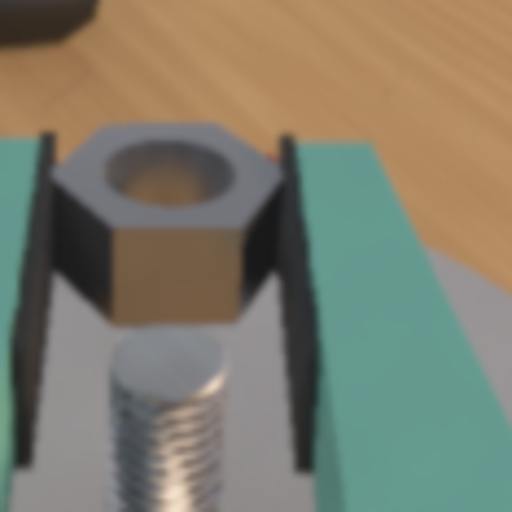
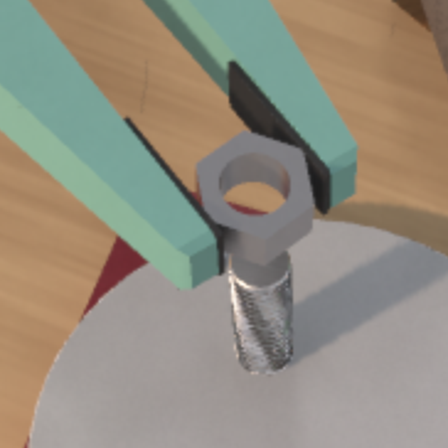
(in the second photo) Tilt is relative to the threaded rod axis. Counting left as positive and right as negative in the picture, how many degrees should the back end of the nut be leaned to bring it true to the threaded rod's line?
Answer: 3°
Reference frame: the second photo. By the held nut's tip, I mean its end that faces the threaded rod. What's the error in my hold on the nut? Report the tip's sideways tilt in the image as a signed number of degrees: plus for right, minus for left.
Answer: -3°
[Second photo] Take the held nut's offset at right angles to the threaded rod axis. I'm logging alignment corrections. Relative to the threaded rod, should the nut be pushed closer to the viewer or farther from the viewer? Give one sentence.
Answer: It should be pushed closer to the viewer.
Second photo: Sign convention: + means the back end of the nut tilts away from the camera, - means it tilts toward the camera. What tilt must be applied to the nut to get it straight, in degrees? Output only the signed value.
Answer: +4
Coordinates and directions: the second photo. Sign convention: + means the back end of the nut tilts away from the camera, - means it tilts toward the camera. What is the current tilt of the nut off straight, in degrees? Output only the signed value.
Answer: -4
